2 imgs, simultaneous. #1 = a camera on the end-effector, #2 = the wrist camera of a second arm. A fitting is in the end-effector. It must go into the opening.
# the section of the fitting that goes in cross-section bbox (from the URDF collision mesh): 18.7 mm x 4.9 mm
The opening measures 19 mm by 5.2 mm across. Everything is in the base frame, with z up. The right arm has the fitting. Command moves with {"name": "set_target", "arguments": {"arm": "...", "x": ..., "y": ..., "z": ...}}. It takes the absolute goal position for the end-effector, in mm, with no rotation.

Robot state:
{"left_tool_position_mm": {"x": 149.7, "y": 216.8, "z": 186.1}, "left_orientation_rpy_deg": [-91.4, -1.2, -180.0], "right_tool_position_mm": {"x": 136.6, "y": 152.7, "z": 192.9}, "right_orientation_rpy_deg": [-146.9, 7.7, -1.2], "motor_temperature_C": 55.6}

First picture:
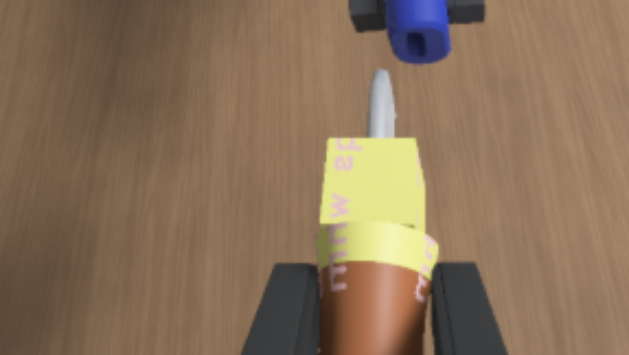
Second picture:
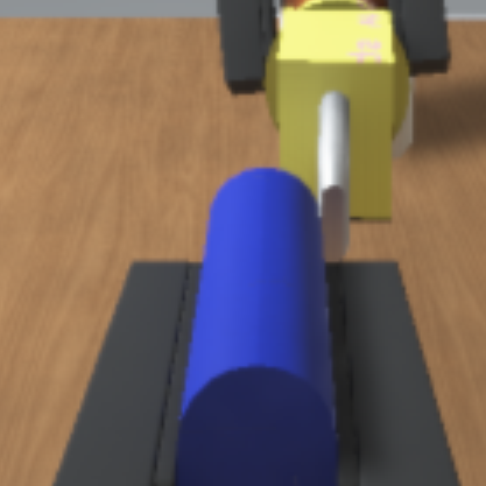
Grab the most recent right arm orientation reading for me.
[-146.9, 7.7, -1.2]

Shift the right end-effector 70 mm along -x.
{"name": "set_target", "arguments": {"arm": "right", "x": 66.6, "y": 152.7, "z": 192.9}}
